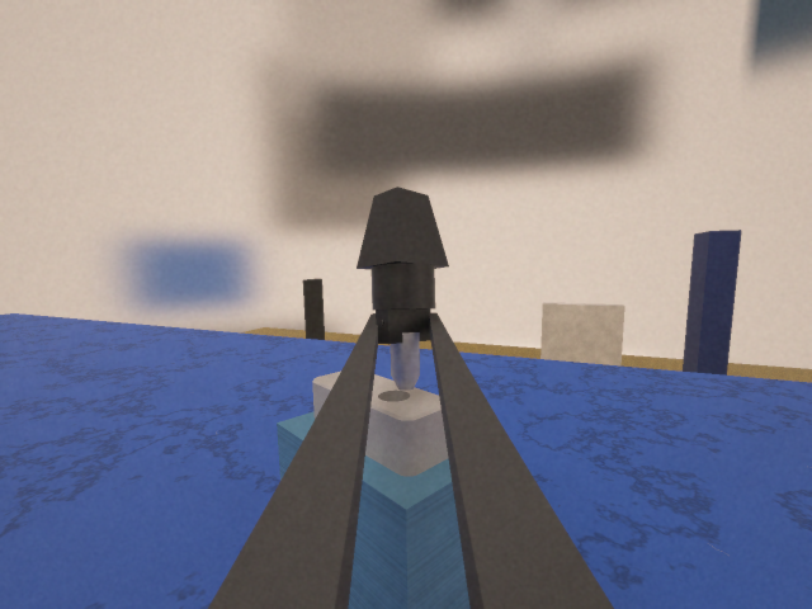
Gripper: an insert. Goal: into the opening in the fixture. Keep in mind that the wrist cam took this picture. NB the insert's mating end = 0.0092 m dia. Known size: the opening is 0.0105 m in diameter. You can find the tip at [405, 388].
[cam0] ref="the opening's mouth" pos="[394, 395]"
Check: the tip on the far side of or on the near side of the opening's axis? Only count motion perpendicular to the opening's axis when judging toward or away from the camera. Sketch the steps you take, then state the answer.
Tip at [405, 388], opening at [394, 395]
Gap along the axis ≈ 3.6 mm
Pushed straight in, it lands at [406, 399]
Its miss has a component of 4.4 px to the near side
Scale that way ≈ 1.1 px/mm
Offset = 4.4 / 1.1 = 4.0 mm
=> Near side

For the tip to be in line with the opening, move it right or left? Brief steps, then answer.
Tip at [405, 388], opening at [394, 395]
Gap along the axis ≈ 3.6 mm
Pushed straight in, it lands at [406, 399]
Its miss has a component of 11.8 px right
Scale that way ≈ 3.1 px/mm
Offset = 11.8 / 3.1 = 3.8 mm
=> Left

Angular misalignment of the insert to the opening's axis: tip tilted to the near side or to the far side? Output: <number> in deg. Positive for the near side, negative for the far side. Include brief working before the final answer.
If it were straight, the insert would be seen about 71° from end-on
It's seen about 80° from end-on
Its rear end leans 80 - 71 = 9° to the far side, so its tip points to the near side
=> 9

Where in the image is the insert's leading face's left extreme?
[398, 389]

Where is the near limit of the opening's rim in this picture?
[394, 401]

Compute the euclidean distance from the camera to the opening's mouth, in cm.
13.1 cm

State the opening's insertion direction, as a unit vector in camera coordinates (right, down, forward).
[0.01, 0.99, 0.14]

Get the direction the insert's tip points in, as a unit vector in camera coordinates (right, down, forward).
[0.03, 1.00, -0.01]

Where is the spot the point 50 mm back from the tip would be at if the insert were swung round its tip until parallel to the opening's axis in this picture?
[403, 227]

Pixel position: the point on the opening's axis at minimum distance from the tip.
[394, 385]
